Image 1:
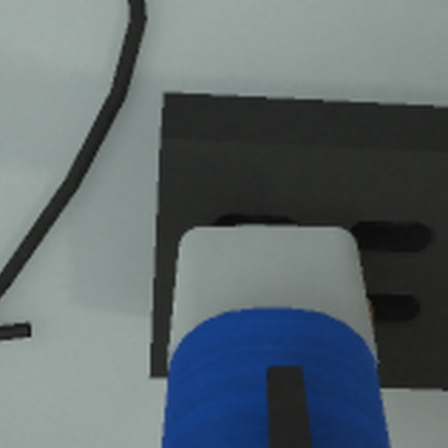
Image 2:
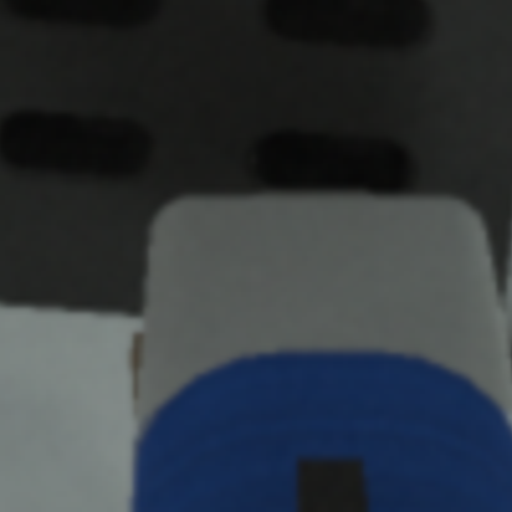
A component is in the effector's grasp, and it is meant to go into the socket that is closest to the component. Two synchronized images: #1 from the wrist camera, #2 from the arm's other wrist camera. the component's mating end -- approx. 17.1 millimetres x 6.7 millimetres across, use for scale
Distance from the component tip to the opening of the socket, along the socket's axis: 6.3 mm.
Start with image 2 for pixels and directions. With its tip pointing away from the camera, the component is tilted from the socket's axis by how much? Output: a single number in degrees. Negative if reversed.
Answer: -2
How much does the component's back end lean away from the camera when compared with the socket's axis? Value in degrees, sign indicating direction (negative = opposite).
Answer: 2
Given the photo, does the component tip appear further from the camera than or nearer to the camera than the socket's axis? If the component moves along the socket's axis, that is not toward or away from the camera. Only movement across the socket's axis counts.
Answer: further
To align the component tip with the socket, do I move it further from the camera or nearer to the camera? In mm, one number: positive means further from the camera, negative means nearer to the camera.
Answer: -2.7
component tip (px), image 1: (266, 238)
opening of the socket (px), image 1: (255, 232)
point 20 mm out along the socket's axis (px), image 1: (260, 288)
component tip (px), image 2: (313, 217)
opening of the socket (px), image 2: (331, 168)
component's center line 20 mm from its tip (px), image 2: (320, 323)
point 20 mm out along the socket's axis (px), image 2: (333, 261)
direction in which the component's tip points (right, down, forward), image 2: [0.02, -0.40, 0.91]
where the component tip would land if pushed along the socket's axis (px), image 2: (314, 189)
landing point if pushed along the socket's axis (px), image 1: (264, 221)
